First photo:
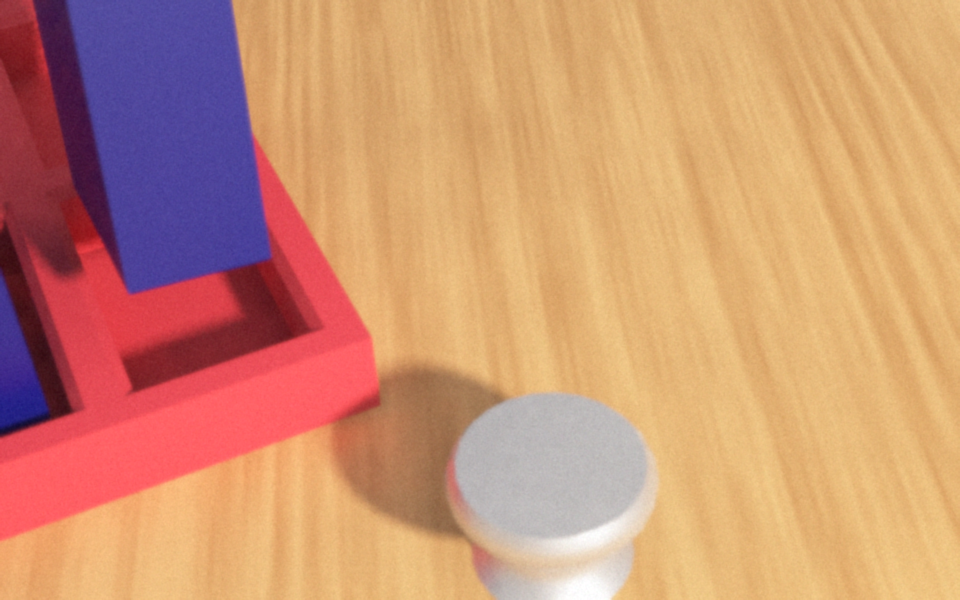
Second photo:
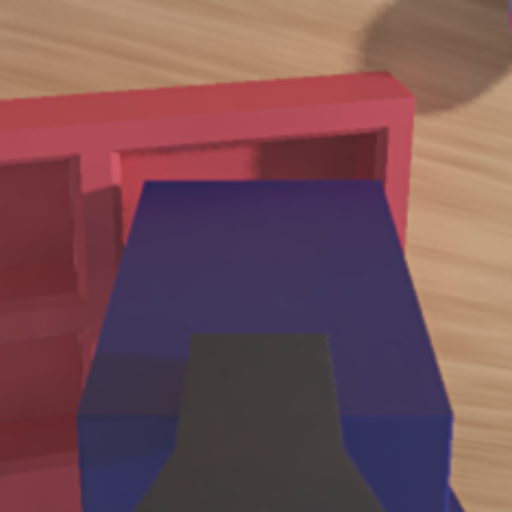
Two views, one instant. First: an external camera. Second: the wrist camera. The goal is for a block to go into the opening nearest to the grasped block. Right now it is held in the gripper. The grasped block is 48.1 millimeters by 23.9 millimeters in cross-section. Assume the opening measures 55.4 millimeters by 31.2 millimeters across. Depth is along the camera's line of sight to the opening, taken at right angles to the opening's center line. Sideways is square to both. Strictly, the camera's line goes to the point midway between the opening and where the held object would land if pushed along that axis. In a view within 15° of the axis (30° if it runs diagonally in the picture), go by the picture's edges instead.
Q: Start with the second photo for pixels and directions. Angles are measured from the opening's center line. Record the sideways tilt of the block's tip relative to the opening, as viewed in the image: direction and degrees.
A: Right, 10.5°
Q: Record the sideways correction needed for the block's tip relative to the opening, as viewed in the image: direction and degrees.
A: Left, 10.5°
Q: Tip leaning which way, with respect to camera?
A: Away from the camera.
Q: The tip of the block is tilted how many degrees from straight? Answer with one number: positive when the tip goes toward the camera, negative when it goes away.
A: -9.2°
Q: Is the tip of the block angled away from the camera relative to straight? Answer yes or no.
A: yes
